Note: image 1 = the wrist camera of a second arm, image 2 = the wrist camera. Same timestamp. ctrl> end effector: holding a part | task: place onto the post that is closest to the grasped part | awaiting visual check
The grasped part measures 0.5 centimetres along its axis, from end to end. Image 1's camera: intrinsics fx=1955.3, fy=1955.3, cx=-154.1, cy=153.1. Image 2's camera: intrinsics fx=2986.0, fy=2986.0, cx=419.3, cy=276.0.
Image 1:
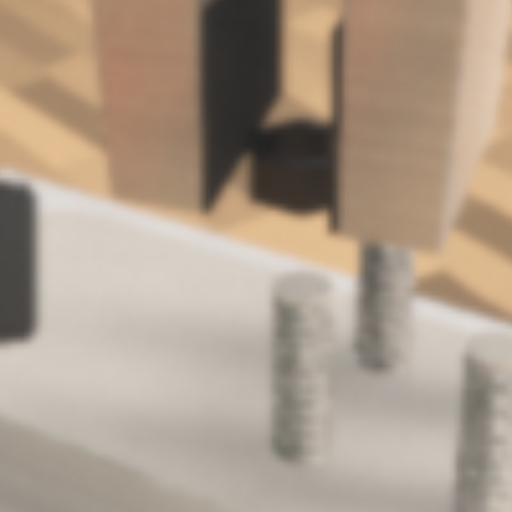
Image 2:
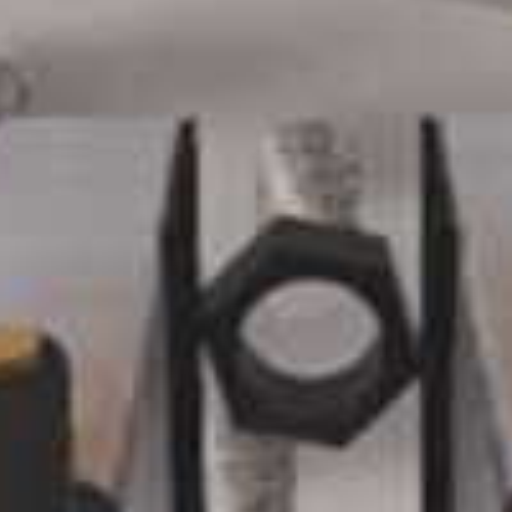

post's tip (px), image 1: [303, 285]
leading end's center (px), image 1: [300, 191]
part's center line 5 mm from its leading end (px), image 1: [302, 143]
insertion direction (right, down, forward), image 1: [0.10, 0.87, 0.49]
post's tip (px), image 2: [308, 267]
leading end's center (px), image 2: [310, 311]
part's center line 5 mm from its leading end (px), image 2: [311, 349]
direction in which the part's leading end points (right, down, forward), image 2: [-0.04, -0.35, 0.93]
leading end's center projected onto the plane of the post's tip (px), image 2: [309, 243]
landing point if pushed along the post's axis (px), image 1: [298, 292]

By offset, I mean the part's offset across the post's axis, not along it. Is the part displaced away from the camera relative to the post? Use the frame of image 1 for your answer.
No

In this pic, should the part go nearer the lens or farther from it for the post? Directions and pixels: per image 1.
Farther
